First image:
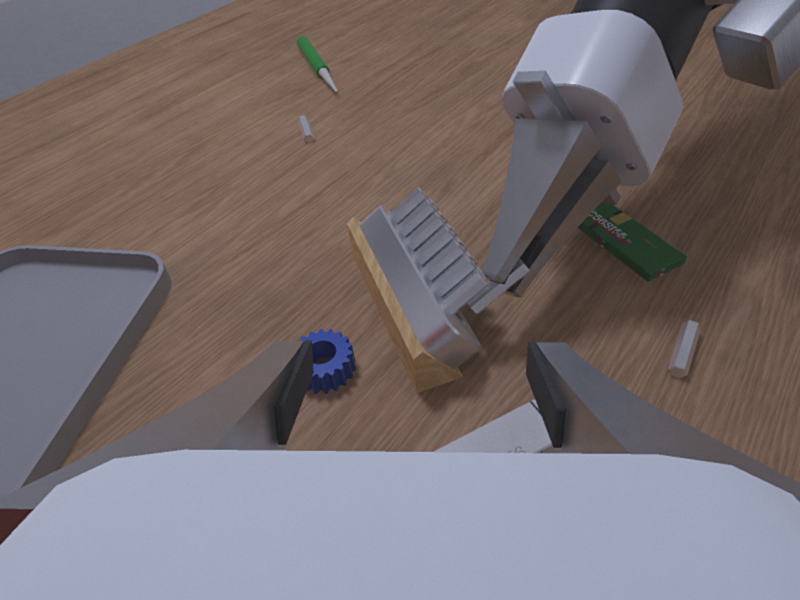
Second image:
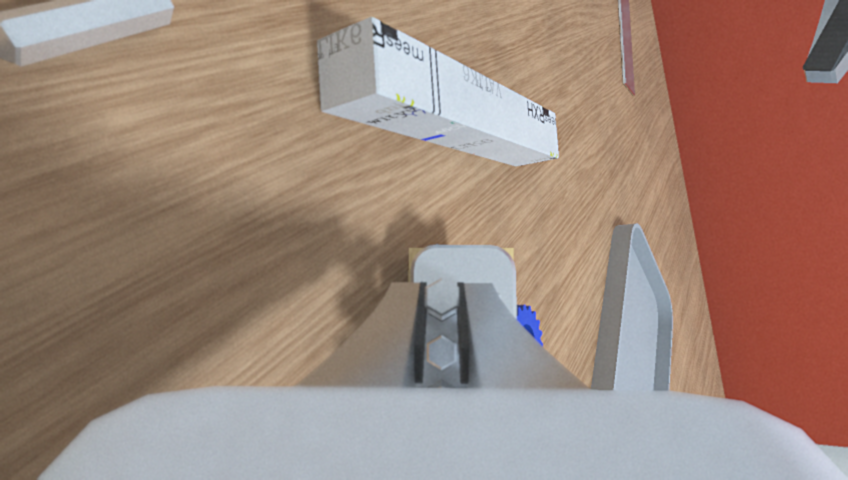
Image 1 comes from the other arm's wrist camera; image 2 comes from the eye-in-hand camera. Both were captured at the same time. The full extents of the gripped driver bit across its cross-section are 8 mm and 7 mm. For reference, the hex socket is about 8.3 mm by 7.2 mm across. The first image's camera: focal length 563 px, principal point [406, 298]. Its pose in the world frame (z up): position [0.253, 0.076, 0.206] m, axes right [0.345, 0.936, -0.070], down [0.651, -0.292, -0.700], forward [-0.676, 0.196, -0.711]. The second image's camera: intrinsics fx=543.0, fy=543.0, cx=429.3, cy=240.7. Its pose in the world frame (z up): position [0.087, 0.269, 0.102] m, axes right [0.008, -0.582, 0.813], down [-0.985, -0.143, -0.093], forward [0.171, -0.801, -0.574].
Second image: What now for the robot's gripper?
It's lined up and straight, so slide it straight in.
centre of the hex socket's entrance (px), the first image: [460, 318]
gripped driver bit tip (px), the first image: [472, 308]
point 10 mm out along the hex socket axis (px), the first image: [476, 304]
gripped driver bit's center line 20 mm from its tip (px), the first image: [506, 279]
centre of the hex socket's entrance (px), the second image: [441, 306]
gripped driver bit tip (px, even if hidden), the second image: [441, 304]
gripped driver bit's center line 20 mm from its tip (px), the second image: [441, 299]
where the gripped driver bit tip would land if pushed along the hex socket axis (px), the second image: [441, 306]
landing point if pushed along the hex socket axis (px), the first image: [460, 318]
